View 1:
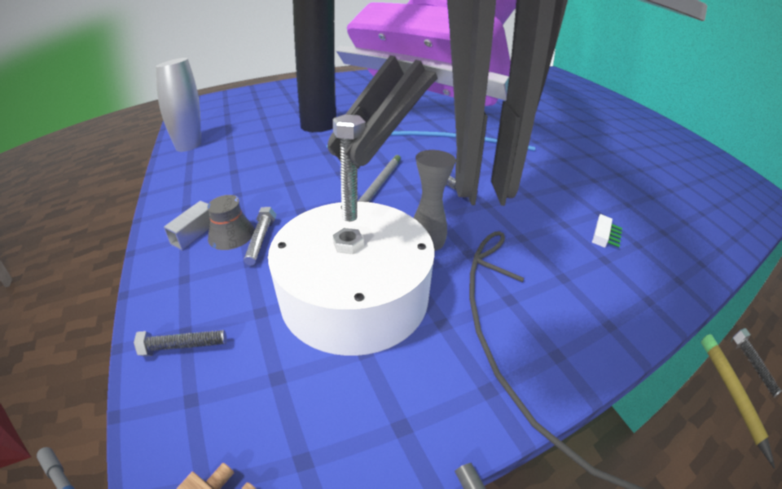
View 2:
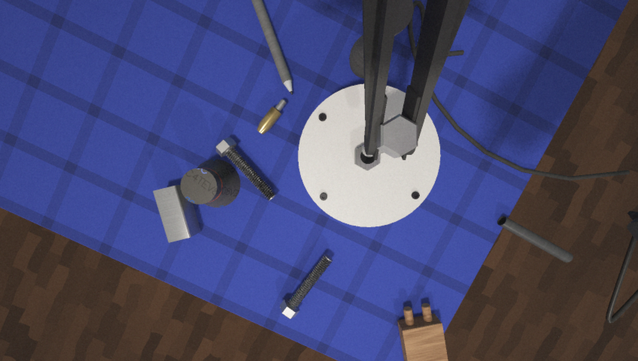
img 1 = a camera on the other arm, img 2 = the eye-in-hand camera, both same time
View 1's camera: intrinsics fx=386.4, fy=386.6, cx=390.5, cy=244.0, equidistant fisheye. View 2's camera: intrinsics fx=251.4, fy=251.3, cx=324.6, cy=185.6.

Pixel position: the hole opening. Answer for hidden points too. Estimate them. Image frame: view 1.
[347, 236]

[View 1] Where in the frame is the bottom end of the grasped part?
[349, 218]

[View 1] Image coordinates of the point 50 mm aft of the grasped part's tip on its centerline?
[349, 143]

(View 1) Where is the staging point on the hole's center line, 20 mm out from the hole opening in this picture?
[346, 209]

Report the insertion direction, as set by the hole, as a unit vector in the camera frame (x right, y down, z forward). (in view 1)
[-0.02, 0.78, 0.63]

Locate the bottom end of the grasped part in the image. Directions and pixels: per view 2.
[369, 149]

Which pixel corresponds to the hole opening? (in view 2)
[368, 156]

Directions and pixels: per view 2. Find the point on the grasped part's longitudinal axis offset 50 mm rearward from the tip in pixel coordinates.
[390, 139]

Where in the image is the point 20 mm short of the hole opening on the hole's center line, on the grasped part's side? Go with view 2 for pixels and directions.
[373, 155]

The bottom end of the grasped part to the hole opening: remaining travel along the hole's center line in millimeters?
11 mm

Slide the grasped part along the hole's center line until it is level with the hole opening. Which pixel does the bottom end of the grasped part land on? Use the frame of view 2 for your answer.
[366, 150]

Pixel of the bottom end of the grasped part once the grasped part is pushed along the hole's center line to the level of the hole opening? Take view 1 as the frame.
[350, 232]

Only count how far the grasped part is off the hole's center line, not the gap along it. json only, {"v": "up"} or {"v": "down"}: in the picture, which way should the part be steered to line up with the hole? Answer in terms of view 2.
{"v": "down"}

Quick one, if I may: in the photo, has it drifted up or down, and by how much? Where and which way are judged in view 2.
Up, 4 mm

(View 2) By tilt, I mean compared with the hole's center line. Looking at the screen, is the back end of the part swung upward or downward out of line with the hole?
upward

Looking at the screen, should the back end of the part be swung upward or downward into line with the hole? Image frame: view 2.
downward

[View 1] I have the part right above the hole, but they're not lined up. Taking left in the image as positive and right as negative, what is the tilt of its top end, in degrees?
-1.5°

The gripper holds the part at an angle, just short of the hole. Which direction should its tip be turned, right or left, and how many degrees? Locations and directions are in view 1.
Right, 1.5 degrees

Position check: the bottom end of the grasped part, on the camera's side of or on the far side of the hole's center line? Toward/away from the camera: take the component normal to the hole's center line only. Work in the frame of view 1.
far side

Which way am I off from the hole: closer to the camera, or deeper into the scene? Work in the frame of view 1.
Deeper into the scene.
